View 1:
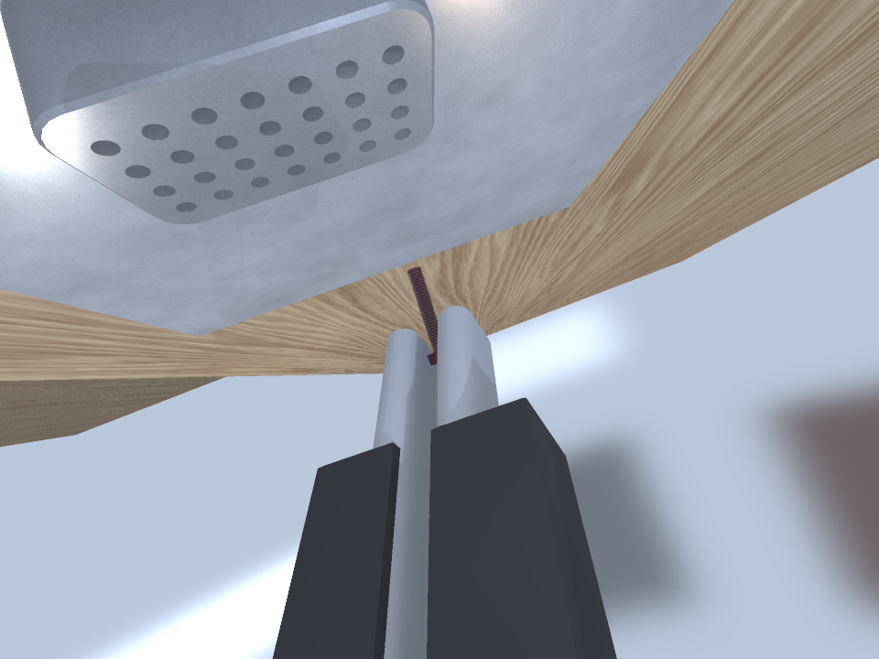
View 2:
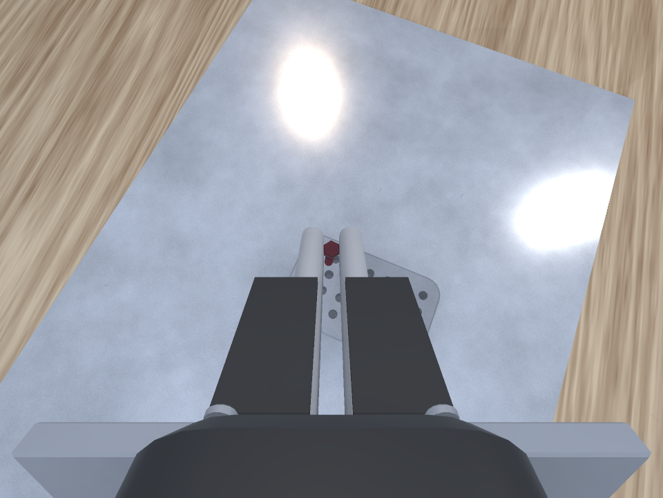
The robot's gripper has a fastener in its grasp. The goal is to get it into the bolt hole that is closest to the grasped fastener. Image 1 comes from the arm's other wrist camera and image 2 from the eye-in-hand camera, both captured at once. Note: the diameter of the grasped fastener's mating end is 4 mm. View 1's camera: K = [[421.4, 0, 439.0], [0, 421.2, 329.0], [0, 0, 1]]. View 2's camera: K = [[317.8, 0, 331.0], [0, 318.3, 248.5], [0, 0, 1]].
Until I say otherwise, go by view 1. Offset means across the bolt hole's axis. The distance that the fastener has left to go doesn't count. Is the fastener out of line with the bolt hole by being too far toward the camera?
Yes
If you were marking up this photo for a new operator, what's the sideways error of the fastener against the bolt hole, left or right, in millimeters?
Left, 0.7 mm
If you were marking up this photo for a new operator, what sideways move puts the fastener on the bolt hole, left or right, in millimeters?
Right, 0.7 mm
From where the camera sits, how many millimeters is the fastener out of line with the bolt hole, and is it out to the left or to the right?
0.7 mm, to the left
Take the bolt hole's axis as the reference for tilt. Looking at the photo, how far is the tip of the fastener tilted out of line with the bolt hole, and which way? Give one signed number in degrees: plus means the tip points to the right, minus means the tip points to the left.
3°
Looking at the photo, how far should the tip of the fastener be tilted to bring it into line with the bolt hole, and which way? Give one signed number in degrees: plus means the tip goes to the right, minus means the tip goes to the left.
-3°
